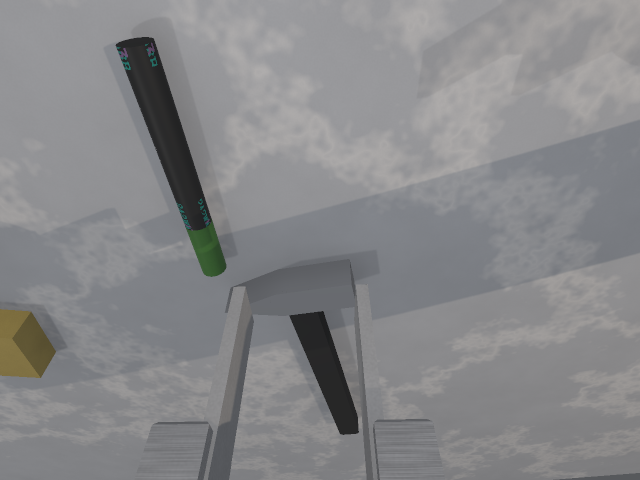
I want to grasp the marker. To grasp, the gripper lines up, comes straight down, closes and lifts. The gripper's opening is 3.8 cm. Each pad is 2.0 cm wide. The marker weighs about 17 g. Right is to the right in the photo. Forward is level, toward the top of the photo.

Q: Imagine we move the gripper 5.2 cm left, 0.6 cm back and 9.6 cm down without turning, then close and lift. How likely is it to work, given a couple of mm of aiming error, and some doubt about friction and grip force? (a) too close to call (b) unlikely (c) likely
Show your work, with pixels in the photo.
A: Open fingertips: [182, 174] and [250, 173]
Their height above the table: 0.4 cm
Way in: a finger hits the marker at [171, 170].
Answer: b

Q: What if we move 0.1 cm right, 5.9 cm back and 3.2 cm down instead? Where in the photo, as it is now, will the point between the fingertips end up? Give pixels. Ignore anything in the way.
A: [309, 325]

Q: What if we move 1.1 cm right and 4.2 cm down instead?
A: [330, 228]

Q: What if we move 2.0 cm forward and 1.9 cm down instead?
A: [302, 228]

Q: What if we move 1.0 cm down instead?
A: [303, 282]

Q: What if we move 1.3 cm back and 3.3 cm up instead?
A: [299, 410]

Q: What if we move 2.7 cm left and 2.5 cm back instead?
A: [238, 342]

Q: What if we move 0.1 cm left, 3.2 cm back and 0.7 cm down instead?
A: [302, 338]
